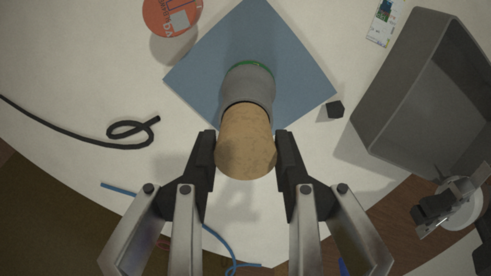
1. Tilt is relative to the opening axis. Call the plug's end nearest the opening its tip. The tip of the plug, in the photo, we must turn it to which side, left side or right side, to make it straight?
right

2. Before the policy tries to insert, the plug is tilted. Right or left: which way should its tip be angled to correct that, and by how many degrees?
Right, 3 degrees

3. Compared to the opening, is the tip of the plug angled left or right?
Left.
